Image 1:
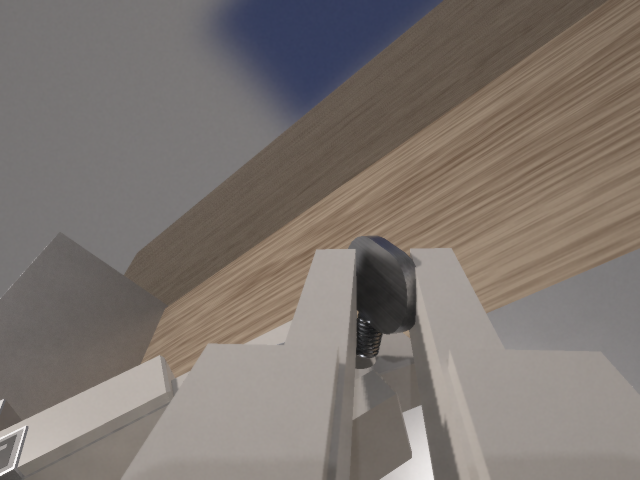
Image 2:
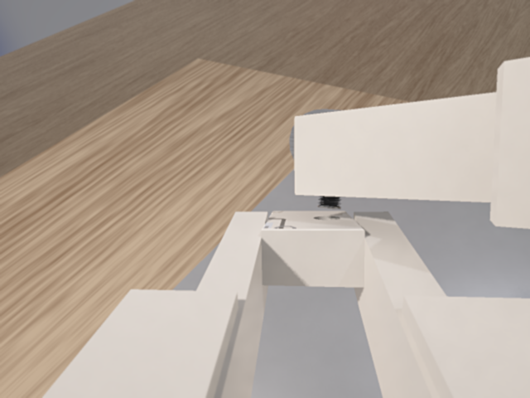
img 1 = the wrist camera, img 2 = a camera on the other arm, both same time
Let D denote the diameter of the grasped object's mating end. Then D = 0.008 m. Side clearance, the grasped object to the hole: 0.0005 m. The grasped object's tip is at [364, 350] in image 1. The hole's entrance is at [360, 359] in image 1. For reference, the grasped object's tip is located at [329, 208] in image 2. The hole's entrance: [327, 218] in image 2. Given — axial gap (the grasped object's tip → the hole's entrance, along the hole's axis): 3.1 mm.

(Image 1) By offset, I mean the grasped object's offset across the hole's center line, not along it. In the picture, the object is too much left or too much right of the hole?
Too much right
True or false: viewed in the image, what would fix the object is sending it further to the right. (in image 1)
False
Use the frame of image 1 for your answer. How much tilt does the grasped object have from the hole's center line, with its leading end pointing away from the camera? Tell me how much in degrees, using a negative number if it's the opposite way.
1
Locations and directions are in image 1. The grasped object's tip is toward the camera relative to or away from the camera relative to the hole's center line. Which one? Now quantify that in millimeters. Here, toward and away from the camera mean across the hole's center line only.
0 mm
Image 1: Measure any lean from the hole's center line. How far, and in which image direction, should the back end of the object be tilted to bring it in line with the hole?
11° to the left
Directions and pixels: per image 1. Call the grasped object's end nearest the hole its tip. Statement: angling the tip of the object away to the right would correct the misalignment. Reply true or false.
true
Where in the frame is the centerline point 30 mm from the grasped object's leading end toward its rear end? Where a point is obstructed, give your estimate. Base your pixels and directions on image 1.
[385, 253]
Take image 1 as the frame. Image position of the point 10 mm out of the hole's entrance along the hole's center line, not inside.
[359, 328]
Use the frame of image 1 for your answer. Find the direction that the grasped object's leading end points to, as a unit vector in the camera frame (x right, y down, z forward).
[-0.14, 0.92, 0.36]
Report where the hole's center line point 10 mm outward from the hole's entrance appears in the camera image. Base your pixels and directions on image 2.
[327, 187]
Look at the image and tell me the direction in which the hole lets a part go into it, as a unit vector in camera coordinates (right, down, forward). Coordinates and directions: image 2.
[0.02, 0.99, 0.10]
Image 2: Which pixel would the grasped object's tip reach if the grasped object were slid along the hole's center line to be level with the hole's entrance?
[329, 217]
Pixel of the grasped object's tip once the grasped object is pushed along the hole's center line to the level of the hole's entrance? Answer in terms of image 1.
[364, 359]
